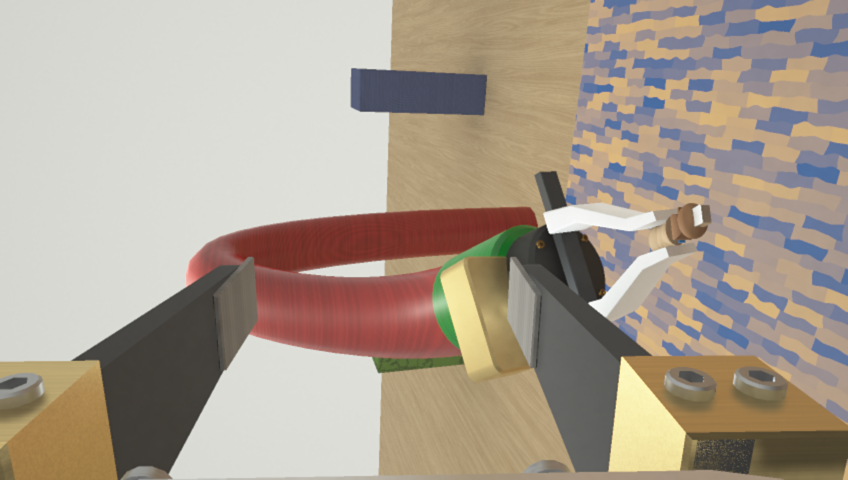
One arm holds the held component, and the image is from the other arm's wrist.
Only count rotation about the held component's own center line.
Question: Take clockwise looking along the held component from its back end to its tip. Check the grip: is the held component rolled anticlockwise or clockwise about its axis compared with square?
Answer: Anticlockwise
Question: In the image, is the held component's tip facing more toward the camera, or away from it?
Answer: Toward
